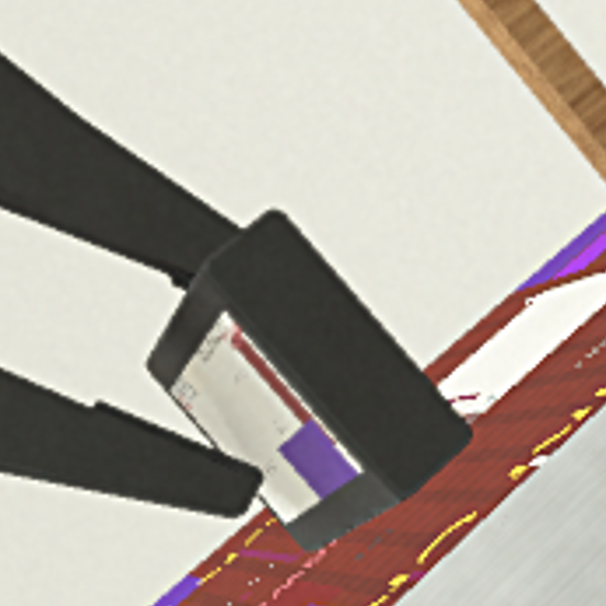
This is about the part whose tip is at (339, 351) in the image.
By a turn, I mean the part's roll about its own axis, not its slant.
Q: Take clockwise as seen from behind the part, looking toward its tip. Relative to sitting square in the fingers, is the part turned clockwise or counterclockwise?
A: counterclockwise

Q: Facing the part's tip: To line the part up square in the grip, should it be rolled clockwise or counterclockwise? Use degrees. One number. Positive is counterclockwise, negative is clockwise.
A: +22
